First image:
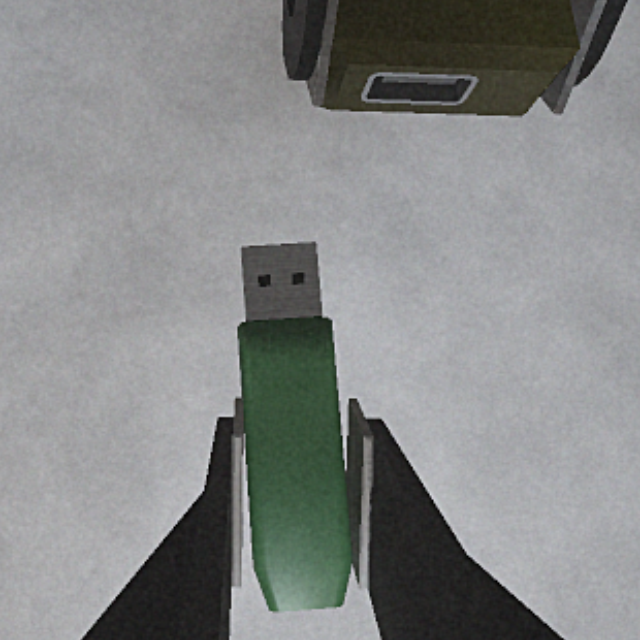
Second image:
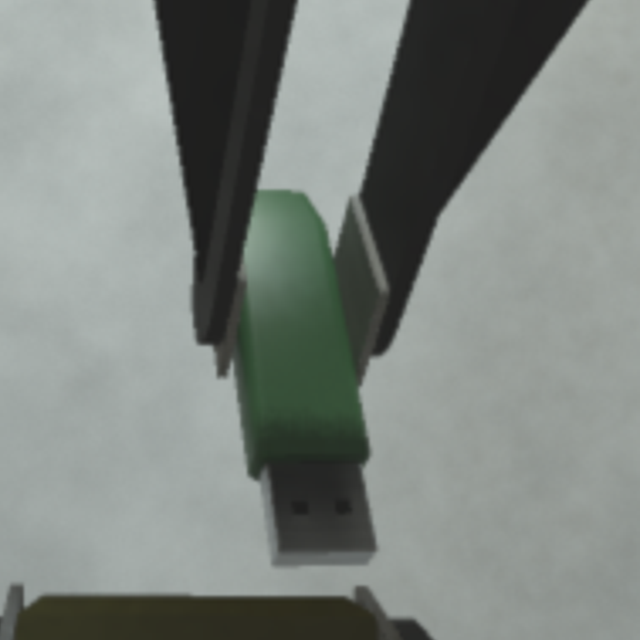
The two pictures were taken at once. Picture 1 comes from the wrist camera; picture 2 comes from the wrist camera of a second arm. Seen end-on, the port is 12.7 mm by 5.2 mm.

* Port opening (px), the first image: (418, 89)
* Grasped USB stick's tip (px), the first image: (277, 246)
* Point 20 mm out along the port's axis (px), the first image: (435, 231)
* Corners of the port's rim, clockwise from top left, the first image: (375, 75), (473, 78), (458, 101), (365, 98)
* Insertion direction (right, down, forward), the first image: [-0.02, -0.94, 0.34]
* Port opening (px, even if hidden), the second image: (225, 604)
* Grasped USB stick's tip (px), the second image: (324, 559)
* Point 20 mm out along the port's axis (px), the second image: (218, 399)
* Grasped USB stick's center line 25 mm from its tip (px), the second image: (294, 378)
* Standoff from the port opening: 10.5 mm
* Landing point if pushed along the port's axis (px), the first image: (275, 187)
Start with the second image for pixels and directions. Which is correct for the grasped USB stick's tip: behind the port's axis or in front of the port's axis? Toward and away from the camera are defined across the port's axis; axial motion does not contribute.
Behind
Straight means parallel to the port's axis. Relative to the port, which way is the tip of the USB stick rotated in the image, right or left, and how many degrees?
Right, 5 degrees
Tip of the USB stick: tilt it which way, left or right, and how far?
5° to the left
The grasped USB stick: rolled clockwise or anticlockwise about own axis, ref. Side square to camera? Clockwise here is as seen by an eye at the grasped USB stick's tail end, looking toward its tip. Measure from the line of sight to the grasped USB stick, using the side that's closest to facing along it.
Anticlockwise
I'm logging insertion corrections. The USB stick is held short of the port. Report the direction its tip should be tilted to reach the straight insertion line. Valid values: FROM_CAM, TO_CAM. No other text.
FROM_CAM
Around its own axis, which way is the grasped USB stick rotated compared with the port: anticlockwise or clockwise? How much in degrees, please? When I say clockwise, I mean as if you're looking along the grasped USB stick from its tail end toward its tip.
5° anticlockwise
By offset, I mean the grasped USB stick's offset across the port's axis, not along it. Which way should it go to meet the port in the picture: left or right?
Left
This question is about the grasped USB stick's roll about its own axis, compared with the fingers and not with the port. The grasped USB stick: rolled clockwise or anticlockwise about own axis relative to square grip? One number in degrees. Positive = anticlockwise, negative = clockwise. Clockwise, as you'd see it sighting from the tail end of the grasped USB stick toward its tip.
-1
